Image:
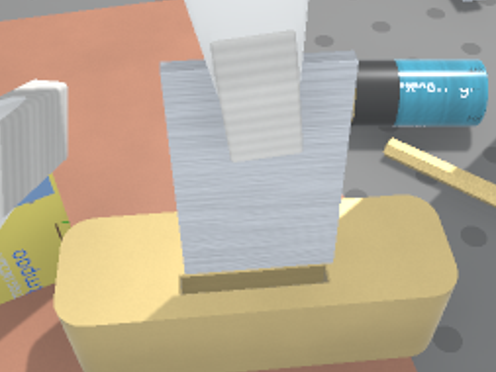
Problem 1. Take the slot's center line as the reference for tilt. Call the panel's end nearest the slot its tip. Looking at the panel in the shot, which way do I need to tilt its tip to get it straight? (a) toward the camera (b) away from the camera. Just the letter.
b
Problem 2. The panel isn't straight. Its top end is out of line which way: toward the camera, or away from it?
away
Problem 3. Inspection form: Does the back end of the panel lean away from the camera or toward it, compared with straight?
The back end leans 5.2° away from the camera.
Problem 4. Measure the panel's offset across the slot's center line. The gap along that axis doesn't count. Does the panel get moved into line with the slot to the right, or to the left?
left
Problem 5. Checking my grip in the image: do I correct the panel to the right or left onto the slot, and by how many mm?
Left, 1 mm
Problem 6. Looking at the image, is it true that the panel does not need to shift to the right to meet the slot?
Yes
